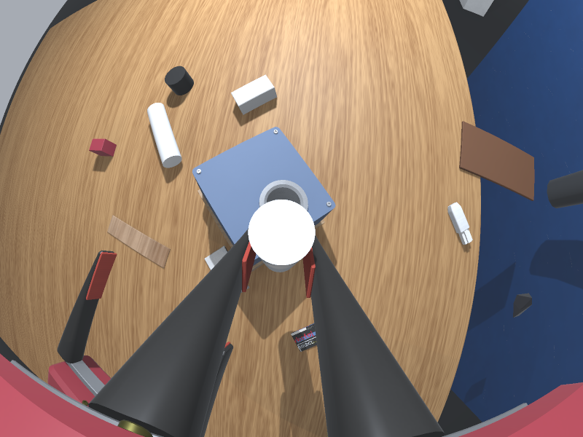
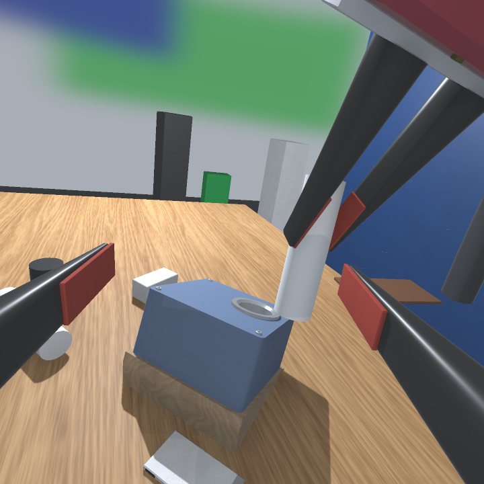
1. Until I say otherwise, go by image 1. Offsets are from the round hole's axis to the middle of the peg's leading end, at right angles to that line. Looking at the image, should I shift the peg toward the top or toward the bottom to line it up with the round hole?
Shift it toward the top of the image.
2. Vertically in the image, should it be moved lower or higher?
Higher
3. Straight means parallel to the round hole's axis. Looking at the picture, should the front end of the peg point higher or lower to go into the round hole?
lower
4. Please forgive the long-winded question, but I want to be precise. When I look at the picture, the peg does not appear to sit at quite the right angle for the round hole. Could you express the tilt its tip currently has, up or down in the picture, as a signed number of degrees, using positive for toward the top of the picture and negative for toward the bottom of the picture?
+2°
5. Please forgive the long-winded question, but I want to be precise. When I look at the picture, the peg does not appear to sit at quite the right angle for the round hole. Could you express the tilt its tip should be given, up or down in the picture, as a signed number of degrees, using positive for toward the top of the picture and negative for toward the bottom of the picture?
-2°
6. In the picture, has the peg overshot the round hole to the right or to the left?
It has overshot to the left.
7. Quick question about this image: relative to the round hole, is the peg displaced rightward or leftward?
It's displaced leftward.
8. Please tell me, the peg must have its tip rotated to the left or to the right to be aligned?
To the left.
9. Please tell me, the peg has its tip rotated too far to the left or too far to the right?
Too far to the right.
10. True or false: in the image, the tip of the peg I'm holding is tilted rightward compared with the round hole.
True
